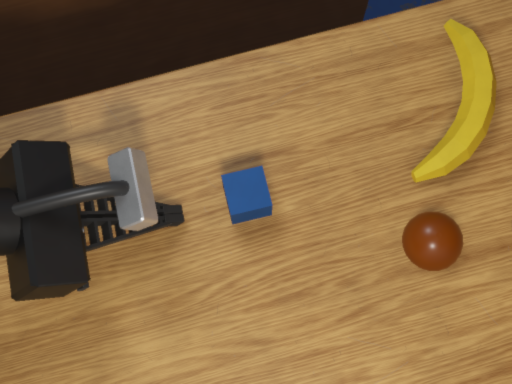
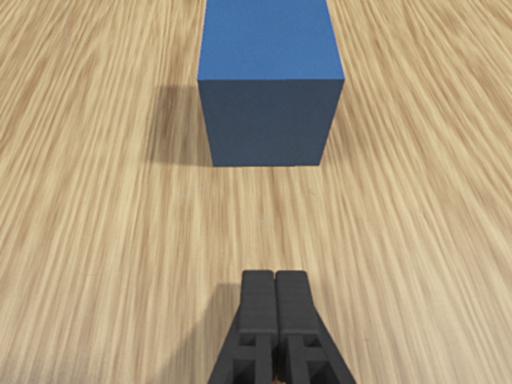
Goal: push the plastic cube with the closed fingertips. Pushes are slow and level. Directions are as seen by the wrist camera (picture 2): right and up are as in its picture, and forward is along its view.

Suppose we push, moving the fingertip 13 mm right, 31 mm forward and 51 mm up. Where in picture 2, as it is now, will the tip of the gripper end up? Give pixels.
[302, 138]

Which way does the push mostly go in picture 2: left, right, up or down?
up

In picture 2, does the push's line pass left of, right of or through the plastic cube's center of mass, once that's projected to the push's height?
Right of it

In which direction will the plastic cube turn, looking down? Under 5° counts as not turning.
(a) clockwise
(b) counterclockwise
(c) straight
b

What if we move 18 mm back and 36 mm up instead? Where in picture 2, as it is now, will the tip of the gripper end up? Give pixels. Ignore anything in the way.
[278, 164]
